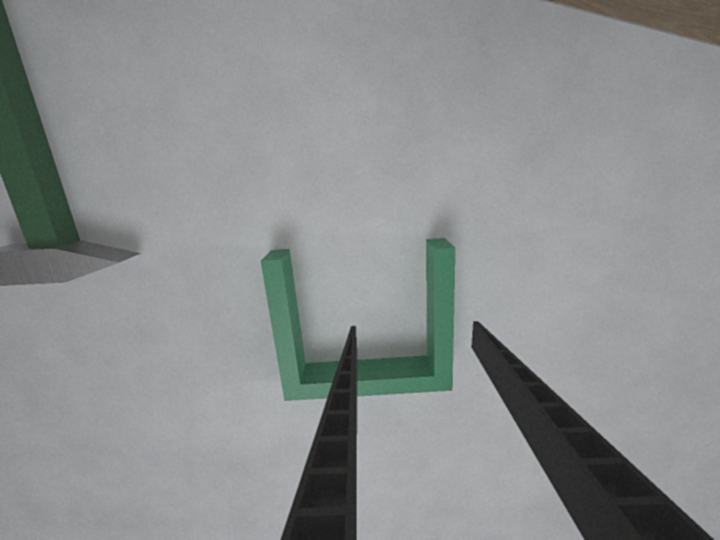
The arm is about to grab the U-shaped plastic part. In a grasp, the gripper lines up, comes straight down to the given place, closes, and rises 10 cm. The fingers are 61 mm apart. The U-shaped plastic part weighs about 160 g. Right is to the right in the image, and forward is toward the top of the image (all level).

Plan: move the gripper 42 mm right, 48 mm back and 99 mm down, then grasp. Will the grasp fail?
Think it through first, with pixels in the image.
Open fingertips: [406, 329] and [477, 327]
Their height above the table: 10 mm
Way in: clear.
The fingers overlap it by 21 mm from their tips.
Width at the pads: 15 mm
Once gripped, the pads press on it head-on.
Weight: about 160 g
Center of mass: [364, 339], 65 mm horizontally from the middle of where it's gripped
The pads can hold that.
Answer: No
